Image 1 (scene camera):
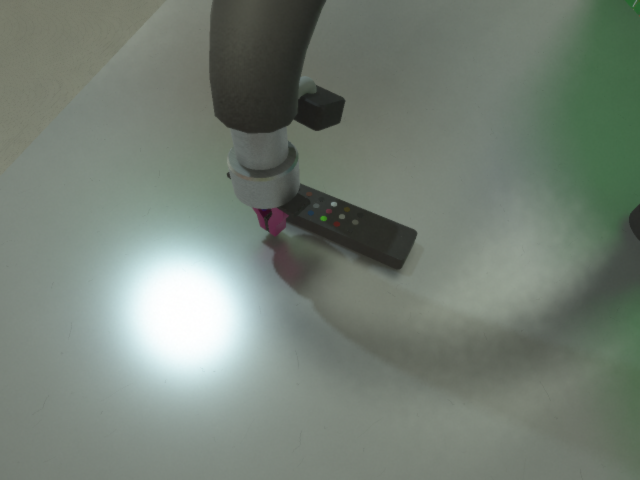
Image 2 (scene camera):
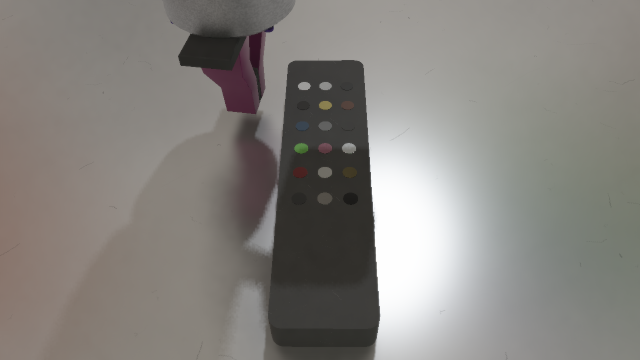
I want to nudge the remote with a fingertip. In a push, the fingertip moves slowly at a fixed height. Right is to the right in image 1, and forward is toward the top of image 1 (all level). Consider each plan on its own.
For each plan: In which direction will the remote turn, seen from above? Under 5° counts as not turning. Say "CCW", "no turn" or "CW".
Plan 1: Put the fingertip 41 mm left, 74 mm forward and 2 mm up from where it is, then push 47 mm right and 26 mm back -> no turn
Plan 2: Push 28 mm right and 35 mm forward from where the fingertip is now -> CW
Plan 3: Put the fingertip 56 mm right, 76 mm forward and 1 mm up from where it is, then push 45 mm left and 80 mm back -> CCW
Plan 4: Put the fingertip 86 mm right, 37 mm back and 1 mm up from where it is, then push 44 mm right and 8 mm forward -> CCW
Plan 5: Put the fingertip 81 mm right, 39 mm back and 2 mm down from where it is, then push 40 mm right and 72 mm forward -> CCW
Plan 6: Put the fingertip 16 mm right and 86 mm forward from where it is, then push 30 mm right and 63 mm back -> CCW
